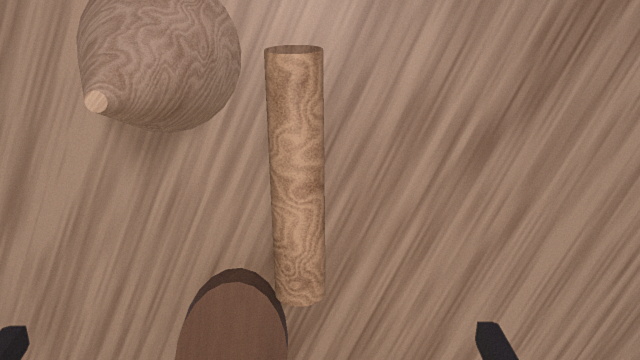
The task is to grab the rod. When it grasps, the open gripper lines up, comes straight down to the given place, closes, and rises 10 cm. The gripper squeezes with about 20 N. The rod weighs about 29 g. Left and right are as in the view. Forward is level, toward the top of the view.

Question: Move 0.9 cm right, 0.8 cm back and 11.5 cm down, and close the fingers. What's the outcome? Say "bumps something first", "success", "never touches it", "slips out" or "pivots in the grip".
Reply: slips out
